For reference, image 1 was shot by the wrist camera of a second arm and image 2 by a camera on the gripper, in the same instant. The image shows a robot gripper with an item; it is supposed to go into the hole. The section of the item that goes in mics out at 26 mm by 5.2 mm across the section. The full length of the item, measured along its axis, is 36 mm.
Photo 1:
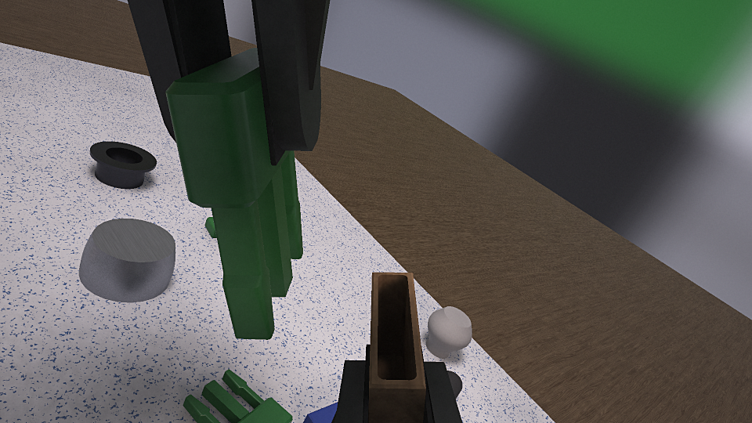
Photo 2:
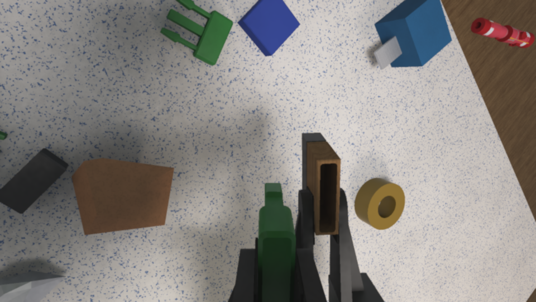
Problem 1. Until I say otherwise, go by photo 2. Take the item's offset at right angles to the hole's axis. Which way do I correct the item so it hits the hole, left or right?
right
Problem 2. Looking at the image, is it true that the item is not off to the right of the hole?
Yes
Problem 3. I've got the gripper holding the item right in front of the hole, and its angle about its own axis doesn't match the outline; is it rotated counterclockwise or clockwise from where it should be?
It's rotated 3° clockwise from where it should be.
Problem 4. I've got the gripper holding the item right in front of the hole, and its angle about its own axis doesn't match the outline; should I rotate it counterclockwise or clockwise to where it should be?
Rotate it 3° counterclockwise.
